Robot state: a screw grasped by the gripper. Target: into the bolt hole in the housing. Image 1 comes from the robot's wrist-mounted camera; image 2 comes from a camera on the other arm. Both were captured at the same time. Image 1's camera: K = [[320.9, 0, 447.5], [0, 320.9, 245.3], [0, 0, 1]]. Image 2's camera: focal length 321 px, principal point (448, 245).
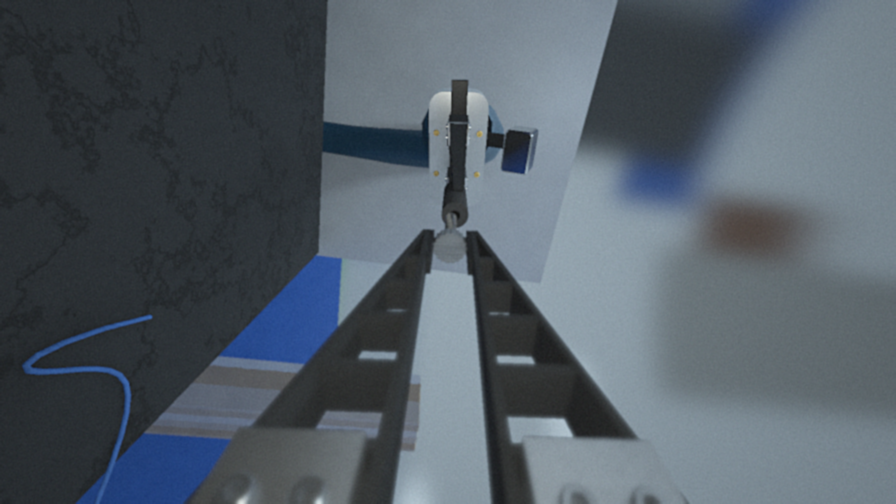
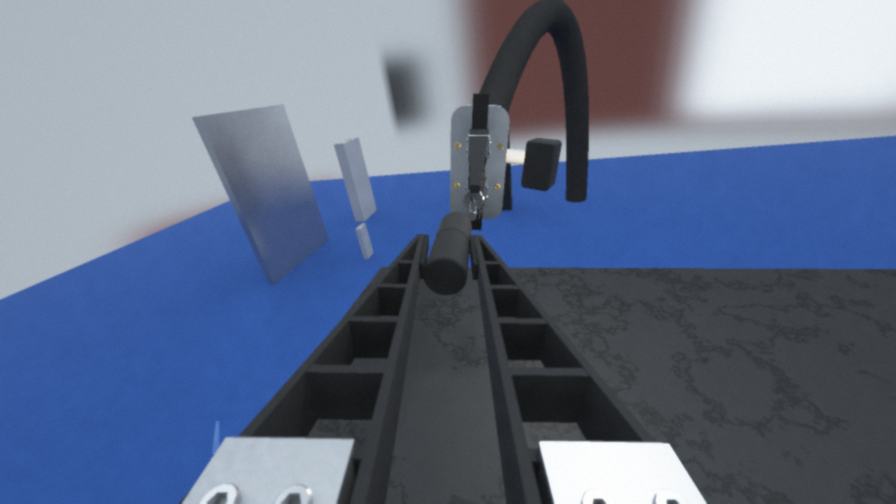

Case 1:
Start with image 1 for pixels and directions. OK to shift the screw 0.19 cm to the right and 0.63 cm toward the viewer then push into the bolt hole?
Not yet. That move goes the wrong way. Shift the screw 0.19 cm to the right and 0.63 cm away from the viewer. Then guide it straight in.
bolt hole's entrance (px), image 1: (454, 215)
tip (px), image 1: (450, 217)
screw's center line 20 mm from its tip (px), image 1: (450, 236)
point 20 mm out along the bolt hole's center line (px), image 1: (454, 231)
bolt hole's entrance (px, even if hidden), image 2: (455, 226)
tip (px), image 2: (471, 216)
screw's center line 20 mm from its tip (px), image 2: (472, 204)
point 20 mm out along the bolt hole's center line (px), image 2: (459, 212)
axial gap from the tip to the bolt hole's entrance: 2.01 cm
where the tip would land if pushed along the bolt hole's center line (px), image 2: (470, 231)
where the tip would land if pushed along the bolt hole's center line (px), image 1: (451, 203)
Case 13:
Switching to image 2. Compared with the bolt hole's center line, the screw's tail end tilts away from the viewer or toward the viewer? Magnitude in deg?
0 degrees
